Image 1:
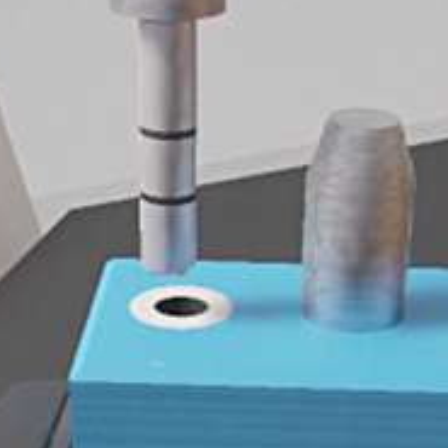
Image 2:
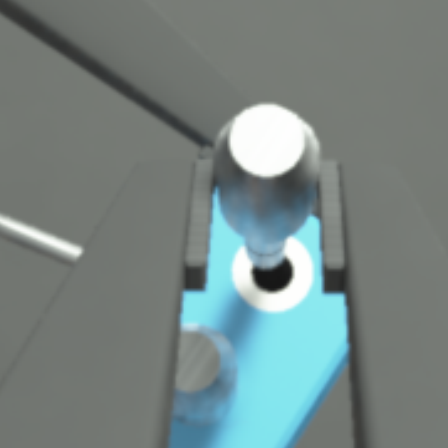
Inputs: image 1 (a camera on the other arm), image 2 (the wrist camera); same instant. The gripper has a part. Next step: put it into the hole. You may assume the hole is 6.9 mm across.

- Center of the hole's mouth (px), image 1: (181, 306)
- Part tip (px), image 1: (168, 270)
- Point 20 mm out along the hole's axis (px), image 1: (180, 145)
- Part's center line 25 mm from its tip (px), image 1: (167, 55)
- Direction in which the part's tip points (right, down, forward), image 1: [-0.04, 0.89, 0.46]
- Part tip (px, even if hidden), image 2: (265, 248)
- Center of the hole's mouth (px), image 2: (272, 271)
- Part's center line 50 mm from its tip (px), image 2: (266, 150)
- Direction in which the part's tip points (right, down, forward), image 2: [0.01, 0.24, 0.97]
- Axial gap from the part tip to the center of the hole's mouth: 5.6 mm
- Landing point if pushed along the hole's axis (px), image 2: (265, 257)
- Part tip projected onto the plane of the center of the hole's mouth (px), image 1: (169, 314)
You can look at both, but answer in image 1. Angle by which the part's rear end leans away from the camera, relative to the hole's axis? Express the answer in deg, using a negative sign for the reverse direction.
0
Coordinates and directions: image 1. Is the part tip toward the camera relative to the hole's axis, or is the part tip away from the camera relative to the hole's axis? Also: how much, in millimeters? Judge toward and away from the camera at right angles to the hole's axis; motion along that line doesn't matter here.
Toward, 2.1 mm
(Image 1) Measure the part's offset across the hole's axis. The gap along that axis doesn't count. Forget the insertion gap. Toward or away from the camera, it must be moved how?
Away from the camera
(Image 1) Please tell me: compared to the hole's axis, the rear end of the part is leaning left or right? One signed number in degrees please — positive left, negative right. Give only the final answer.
0
